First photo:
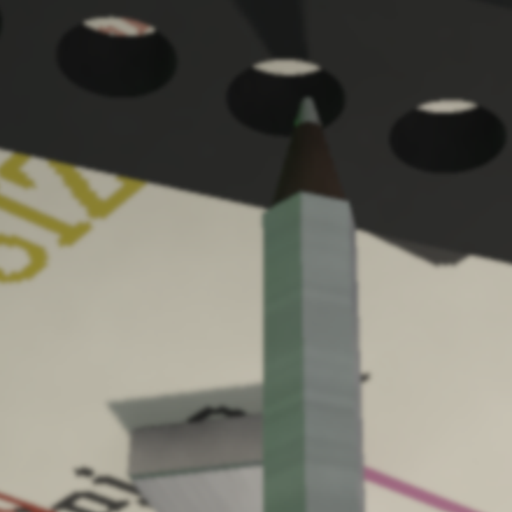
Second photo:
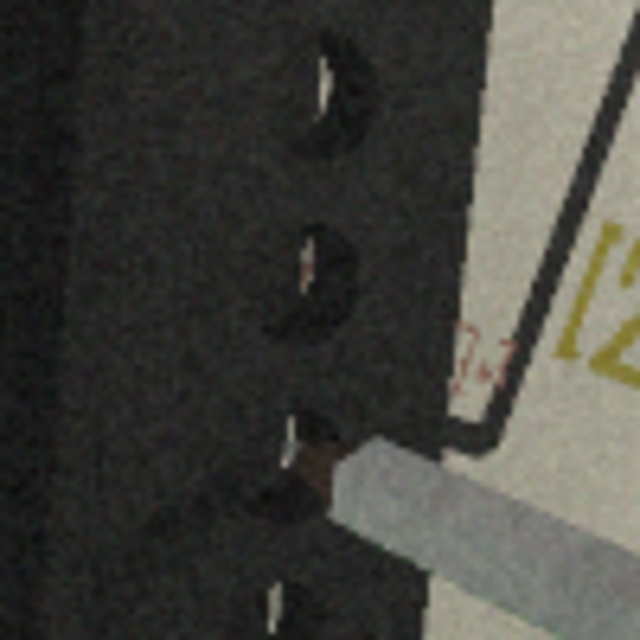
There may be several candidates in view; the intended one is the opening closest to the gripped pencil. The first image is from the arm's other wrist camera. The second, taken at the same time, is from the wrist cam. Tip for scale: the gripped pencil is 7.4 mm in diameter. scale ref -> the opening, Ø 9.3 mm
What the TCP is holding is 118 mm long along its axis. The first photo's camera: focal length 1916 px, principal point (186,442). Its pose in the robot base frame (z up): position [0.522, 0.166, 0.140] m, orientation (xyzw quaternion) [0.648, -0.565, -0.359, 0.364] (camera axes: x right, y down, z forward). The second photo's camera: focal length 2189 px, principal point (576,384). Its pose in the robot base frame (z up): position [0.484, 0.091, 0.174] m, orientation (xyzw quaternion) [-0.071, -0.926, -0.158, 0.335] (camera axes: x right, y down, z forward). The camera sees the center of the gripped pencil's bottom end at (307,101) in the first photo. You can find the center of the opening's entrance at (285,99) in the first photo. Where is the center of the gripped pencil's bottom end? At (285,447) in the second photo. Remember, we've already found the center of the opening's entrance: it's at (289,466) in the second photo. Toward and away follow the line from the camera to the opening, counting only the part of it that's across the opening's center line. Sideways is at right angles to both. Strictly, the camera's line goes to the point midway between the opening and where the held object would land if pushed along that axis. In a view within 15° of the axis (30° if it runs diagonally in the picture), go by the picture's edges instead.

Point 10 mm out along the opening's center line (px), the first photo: (281,205)
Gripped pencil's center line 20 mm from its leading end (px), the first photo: (311,316)
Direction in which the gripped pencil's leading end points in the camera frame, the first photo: [0.02, -0.86, 0.51]
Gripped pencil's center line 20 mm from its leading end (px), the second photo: (440,521)
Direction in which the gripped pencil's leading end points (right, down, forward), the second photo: [-0.61, -0.22, 0.76]
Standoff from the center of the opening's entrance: 0 mm
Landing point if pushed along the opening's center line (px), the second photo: (284,446)
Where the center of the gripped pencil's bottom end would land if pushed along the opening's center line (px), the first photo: (307,99)
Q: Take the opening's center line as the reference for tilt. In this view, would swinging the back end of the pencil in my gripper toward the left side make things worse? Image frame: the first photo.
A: No
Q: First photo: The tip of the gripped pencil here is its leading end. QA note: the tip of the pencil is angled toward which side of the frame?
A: Left
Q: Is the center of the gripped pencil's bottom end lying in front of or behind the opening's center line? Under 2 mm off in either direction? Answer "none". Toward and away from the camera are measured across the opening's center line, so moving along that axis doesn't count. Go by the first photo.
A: none
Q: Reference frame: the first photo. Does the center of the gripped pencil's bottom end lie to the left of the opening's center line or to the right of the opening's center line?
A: Right
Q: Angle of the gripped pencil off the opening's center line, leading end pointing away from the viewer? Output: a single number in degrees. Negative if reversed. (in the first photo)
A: 2
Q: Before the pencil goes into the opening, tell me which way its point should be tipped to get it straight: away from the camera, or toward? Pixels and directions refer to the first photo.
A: Toward
